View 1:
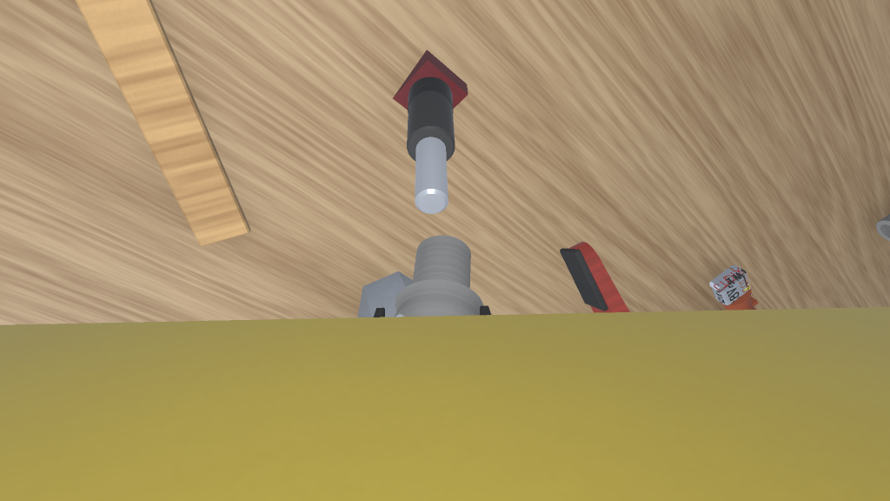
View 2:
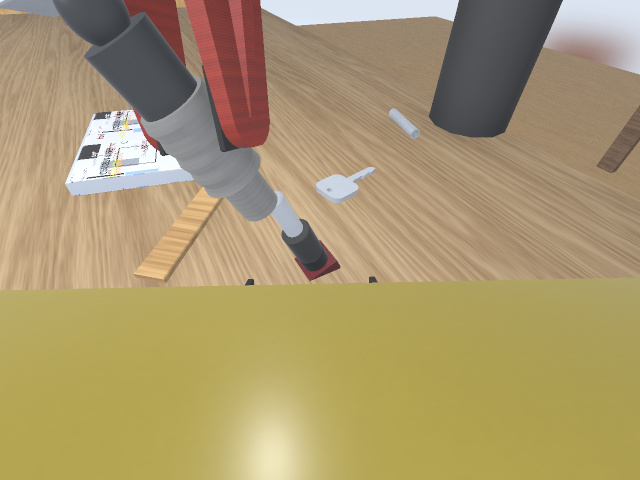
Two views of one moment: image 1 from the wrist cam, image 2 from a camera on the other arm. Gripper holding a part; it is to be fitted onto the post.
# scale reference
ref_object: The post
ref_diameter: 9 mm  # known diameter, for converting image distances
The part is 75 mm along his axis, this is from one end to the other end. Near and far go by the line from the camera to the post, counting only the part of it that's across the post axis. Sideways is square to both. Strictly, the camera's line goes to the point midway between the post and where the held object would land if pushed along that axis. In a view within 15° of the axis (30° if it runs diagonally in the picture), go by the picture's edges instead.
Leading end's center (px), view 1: [443, 253]
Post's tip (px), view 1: [431, 203]
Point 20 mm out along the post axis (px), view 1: [432, 260]
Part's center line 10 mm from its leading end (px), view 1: [441, 282]
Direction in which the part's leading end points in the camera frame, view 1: [0.06, -0.73, 0.68]
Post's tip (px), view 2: [272, 197]
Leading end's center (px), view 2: [260, 206]
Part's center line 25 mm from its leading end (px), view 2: [219, 158]
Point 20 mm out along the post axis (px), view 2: [249, 163]
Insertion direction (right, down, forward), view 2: [0.32, 0.53, 0.79]
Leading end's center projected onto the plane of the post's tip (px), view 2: [270, 218]
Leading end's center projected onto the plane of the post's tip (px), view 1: [443, 232]
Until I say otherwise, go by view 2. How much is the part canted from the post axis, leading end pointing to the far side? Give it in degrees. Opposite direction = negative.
-4
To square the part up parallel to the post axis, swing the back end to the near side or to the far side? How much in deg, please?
4° to the near side
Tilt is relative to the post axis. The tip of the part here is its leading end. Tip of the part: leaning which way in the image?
Right
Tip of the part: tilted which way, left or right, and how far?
3° to the right
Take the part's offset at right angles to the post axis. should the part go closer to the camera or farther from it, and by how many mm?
farther from the camera, 9.5 mm
